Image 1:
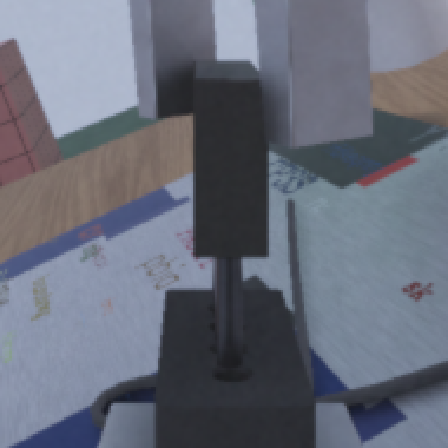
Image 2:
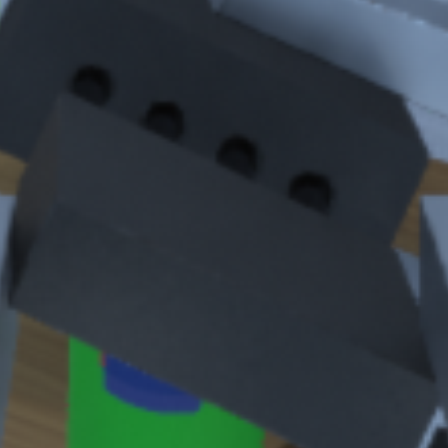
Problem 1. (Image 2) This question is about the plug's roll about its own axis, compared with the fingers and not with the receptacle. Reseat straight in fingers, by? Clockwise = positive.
-26°

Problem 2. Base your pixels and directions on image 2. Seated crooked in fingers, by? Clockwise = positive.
+26°

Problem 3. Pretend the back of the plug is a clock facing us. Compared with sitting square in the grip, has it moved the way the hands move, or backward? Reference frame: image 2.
It has moved the way the hands move, 26°.
